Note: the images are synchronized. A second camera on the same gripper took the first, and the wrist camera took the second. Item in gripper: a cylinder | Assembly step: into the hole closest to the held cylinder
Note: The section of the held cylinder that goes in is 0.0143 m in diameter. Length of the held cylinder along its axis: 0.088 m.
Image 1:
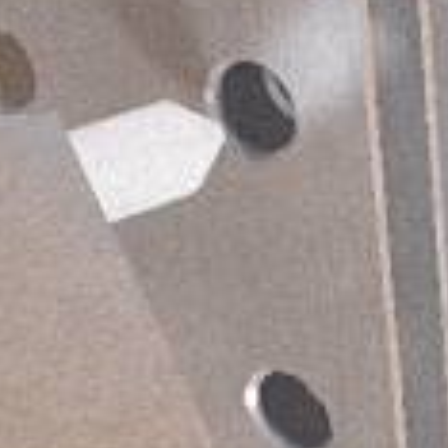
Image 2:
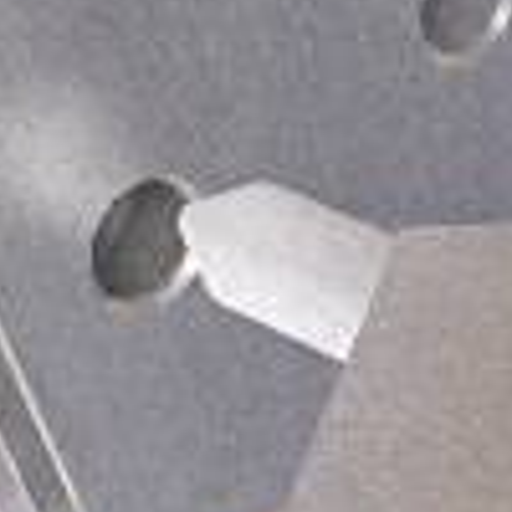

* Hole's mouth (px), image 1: [250, 110]
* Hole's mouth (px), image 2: [149, 245]
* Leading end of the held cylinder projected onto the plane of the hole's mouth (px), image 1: [230, 124]
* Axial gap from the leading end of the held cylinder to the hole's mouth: 3.8 mm
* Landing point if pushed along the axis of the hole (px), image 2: [168, 206]
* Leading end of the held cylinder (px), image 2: [189, 217]
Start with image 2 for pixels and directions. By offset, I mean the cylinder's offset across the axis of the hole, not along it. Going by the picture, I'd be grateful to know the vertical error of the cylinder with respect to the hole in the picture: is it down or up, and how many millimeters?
Up, 5.0 mm
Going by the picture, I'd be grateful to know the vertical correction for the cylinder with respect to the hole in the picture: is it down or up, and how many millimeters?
Down, 5.0 mm
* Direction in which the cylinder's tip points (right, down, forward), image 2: [-0.79, -0.38, 0.48]
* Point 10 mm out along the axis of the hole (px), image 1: [207, 135]
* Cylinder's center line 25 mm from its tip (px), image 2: [365, 296]
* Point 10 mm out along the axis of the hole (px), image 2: [205, 276]
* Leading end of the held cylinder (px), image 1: [215, 134]
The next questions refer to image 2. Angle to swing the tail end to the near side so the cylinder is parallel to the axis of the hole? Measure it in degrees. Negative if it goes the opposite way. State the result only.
9
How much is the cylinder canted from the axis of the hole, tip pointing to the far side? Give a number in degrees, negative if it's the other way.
-9
